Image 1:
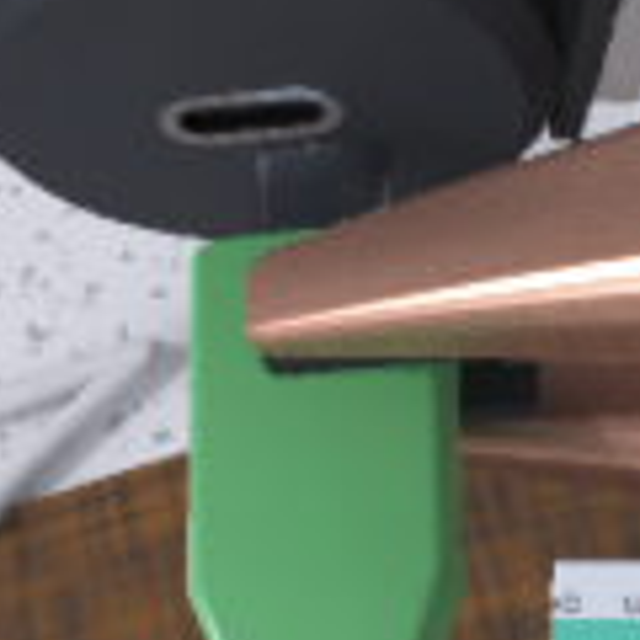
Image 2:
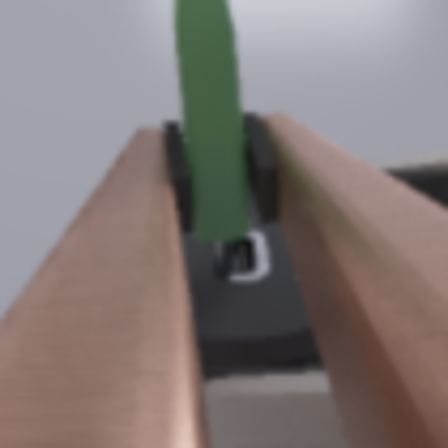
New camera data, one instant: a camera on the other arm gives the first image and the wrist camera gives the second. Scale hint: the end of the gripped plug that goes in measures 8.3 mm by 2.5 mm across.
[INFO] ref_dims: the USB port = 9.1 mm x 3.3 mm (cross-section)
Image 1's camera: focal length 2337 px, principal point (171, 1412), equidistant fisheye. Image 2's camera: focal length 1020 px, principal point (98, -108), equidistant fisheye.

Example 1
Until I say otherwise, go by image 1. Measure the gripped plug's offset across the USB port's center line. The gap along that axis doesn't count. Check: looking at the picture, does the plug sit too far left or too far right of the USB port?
Too far right
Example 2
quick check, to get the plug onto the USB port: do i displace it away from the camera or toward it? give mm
toward the camera, 1 mm
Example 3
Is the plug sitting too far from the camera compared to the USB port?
Yes
